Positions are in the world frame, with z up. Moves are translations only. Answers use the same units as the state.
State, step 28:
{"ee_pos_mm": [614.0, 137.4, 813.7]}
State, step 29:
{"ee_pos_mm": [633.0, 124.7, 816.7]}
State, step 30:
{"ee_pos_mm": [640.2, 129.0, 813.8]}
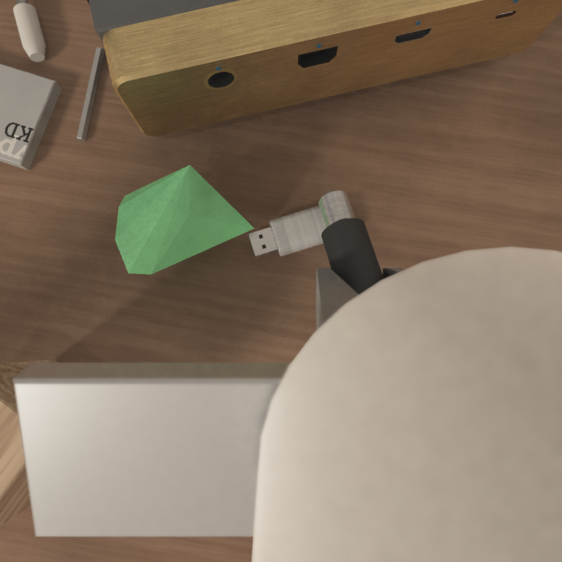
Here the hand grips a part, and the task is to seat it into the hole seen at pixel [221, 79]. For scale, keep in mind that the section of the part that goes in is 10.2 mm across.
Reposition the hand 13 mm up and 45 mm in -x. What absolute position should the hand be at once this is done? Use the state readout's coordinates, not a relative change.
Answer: [595.2, 129.0, 826.8]
